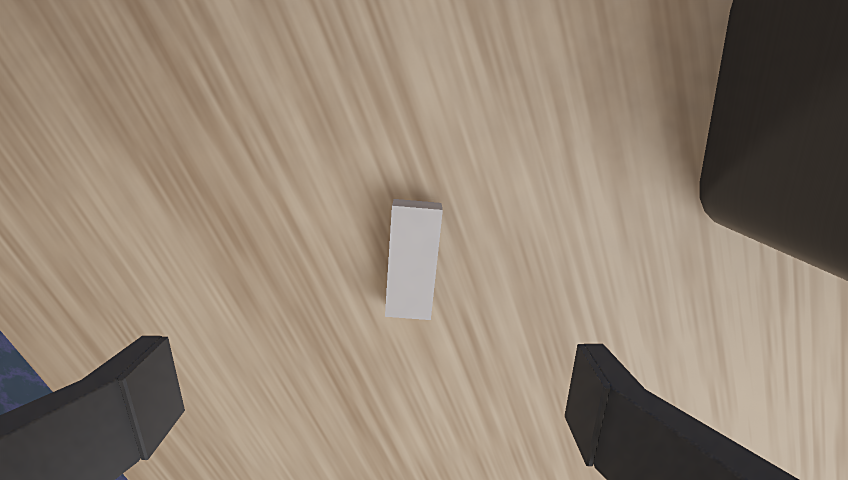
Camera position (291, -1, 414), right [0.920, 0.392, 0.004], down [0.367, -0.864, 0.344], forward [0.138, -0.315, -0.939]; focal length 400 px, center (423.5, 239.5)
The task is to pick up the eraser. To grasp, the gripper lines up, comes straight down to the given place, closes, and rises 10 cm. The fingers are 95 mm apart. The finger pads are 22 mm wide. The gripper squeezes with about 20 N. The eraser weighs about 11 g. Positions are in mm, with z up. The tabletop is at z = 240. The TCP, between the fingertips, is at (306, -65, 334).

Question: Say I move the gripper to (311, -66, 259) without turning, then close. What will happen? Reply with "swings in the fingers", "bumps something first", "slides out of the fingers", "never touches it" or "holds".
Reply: never touches it
